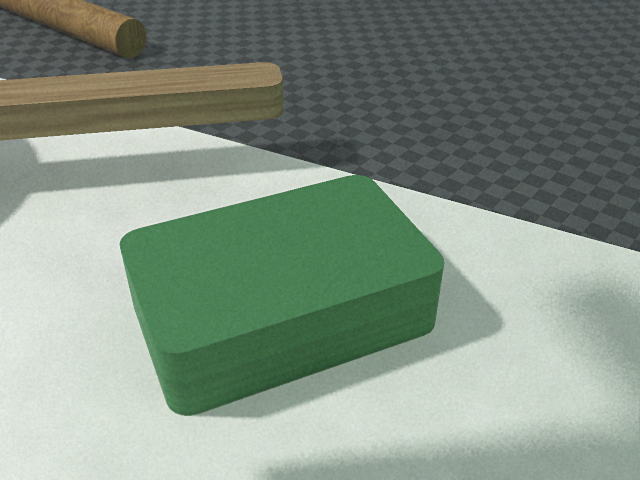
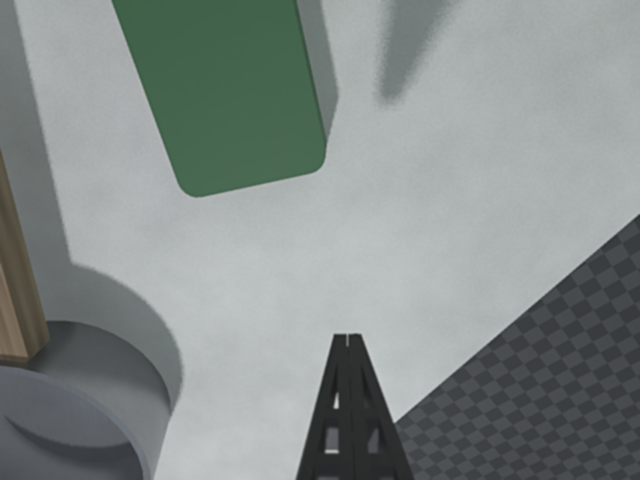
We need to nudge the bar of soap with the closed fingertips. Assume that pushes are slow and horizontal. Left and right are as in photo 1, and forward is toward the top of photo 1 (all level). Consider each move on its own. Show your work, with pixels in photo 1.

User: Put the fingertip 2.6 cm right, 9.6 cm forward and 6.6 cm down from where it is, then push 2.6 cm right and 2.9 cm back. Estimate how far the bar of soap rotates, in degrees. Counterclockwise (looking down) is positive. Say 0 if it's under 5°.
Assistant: Center of mass: (280, 281)
Path: (187, 198) to (253, 251)
The line of the push goes through the center of mass.
That leaves almost no lever to turn it.
Answer: 0

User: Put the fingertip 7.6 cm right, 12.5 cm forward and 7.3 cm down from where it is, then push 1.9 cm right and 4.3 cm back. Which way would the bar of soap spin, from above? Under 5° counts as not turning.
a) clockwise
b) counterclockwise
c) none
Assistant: Center of mass: (280, 281)
Path: (326, 171) to (382, 239)
Looking along the push, its line passes 4.2 cm left of the center of mass.
Pushing on the left turns it clockwise.
Answer: a

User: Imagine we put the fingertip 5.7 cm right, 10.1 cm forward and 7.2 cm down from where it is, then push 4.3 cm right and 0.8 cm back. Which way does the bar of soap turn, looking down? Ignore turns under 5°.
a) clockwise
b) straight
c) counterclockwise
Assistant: Center of mass: (280, 281)
Path: (275, 204) to (394, 218)
Looking along the push, its line passes 4.3 cm left of the center of mass.
Pushing on the left turns it clockwise.
Answer: a
